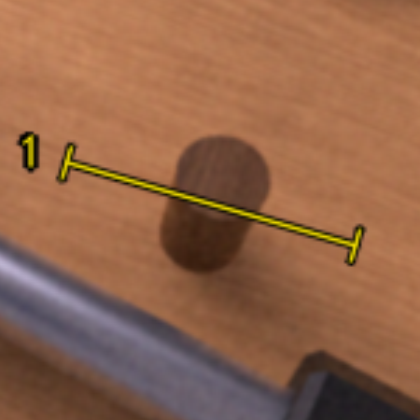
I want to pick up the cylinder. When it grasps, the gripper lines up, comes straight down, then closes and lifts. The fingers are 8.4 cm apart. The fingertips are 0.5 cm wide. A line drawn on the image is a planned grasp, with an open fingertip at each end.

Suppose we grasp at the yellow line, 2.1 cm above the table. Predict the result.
It's held firmly, and lifts cleanly.
